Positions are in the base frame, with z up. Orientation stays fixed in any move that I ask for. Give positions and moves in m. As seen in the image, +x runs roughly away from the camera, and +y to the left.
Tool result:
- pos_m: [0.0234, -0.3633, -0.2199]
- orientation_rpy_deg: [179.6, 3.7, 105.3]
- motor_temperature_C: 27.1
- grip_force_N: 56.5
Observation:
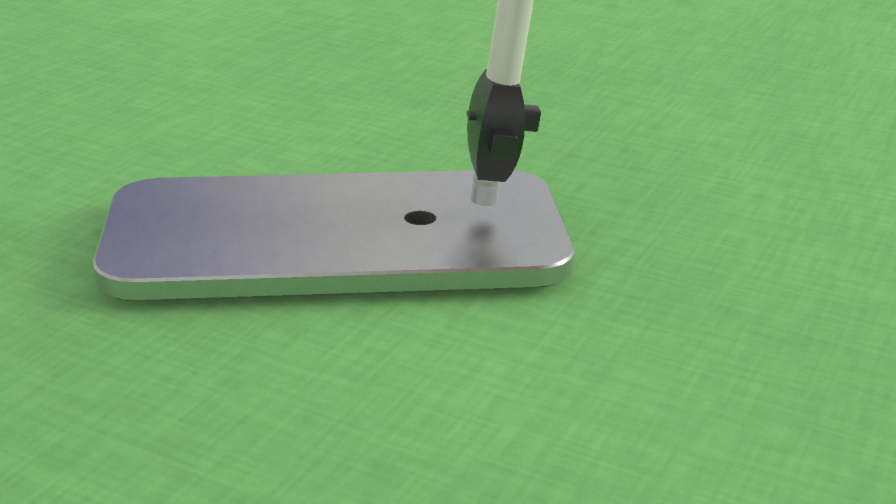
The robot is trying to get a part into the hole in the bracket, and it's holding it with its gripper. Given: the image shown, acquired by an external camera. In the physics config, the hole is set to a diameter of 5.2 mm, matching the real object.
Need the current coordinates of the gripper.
[0.0234, -0.3633, -0.2199]
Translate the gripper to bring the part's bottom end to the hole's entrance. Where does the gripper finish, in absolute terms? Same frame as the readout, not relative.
[0.0226, -0.3528, -0.2227]
